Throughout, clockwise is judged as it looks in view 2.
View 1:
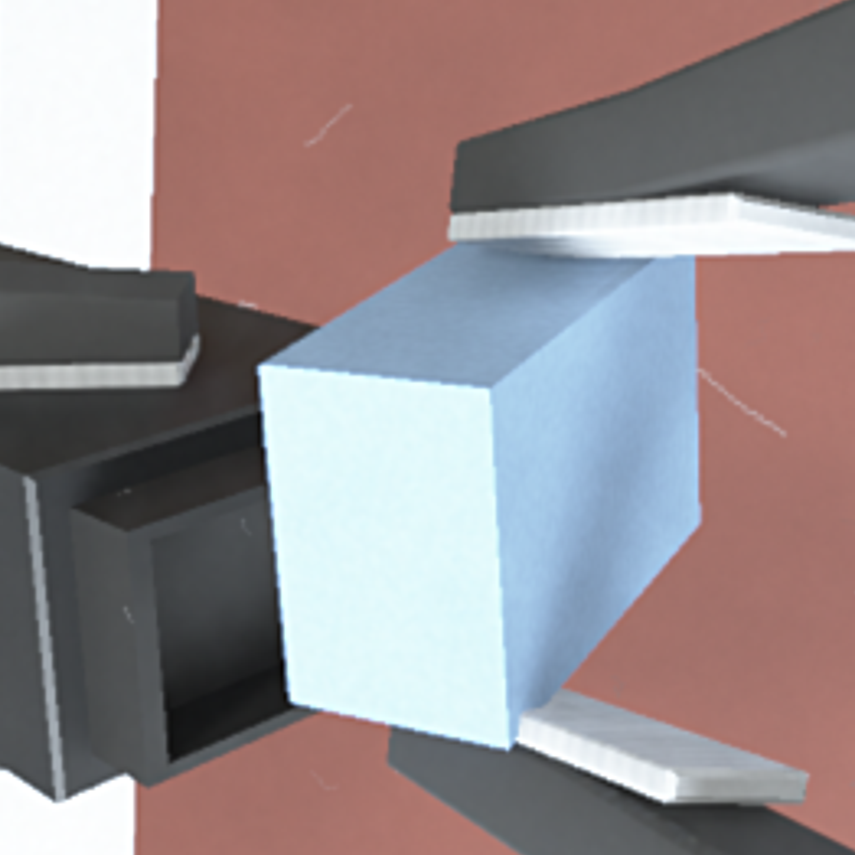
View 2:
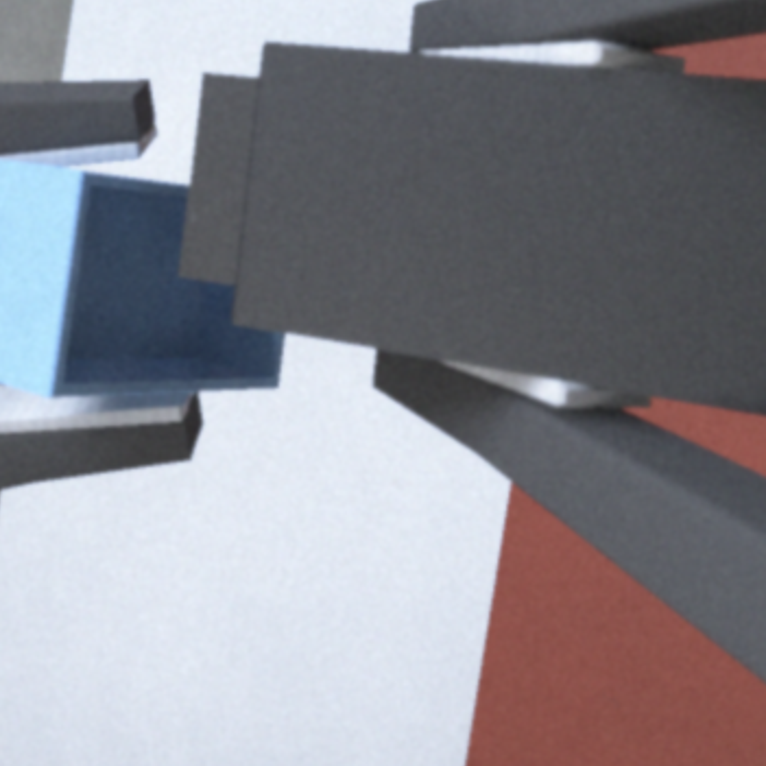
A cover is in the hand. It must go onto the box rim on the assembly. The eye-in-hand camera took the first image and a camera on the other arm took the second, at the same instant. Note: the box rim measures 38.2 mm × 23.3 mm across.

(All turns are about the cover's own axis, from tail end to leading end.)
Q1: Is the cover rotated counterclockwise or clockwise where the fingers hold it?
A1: Clockwise

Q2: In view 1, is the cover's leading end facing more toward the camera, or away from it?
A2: Away
